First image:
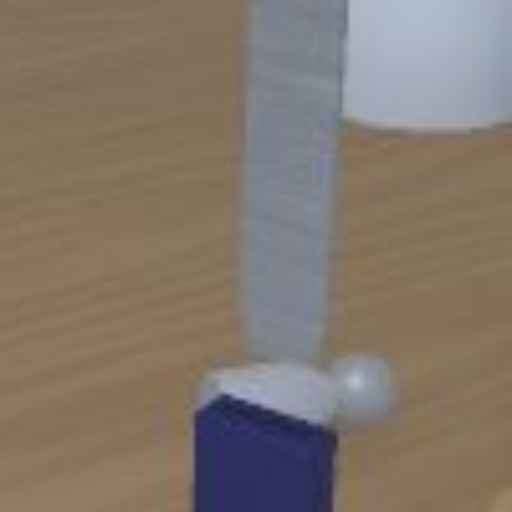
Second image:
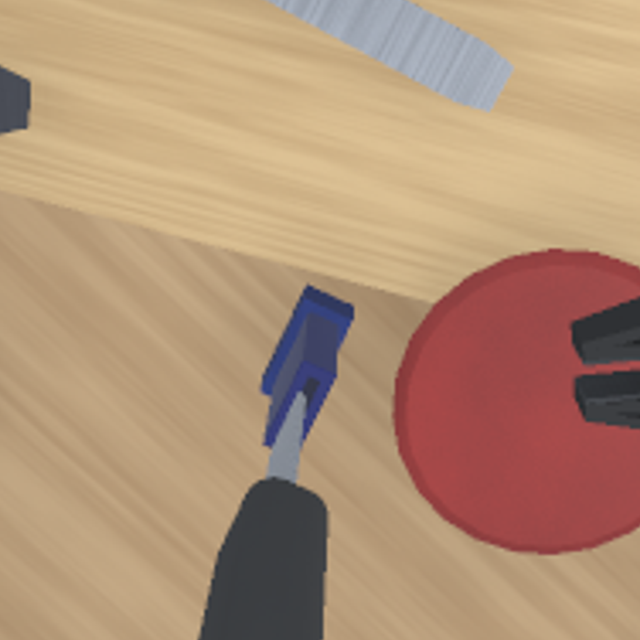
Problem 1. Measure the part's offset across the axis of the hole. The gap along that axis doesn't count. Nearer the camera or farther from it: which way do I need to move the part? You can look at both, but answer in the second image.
Farther from it.

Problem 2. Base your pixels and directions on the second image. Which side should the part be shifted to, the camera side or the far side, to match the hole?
The far side, 2 mm.

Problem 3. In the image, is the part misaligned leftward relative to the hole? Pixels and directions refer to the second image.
Yes

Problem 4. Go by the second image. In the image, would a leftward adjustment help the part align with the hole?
No
